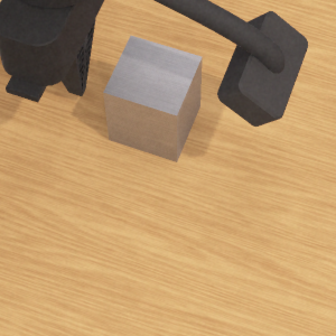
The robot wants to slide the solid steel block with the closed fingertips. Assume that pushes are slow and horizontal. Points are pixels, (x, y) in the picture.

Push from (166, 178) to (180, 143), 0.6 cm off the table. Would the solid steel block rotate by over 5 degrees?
Yes.
